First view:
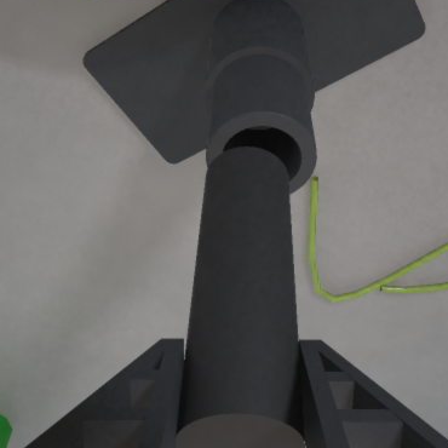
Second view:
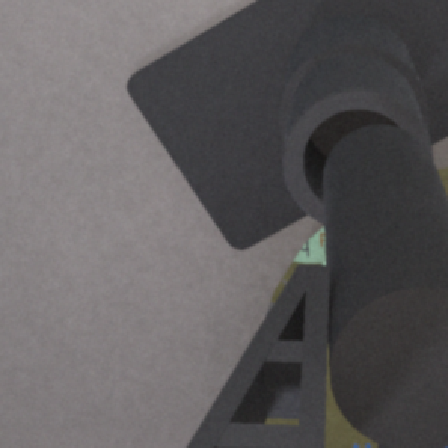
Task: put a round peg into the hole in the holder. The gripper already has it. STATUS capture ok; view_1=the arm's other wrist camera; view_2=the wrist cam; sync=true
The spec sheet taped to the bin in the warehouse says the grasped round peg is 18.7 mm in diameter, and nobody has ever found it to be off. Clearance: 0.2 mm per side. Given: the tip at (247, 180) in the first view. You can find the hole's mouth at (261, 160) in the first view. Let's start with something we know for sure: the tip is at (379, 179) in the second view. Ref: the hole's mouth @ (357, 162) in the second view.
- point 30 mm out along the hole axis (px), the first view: (264, 250)
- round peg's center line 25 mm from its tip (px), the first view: (244, 262)
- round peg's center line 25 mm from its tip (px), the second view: (392, 237)
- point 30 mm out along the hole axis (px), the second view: (364, 228)
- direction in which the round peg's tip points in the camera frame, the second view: [-0.03, -0.24, 0.97]
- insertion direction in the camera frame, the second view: [-0.01, -0.25, 0.97]
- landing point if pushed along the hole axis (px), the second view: (377, 163)
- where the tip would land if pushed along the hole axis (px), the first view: (247, 159)

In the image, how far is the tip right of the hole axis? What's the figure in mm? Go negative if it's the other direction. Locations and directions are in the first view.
-3.4

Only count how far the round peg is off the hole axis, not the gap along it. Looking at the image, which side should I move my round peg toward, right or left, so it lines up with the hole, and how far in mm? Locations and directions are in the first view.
Right, 3.4 mm

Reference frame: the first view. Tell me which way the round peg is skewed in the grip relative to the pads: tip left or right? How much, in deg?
2° right

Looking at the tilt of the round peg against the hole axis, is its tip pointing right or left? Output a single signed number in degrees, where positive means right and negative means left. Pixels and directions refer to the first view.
+1

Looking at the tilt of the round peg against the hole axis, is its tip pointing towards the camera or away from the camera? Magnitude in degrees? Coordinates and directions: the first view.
0°
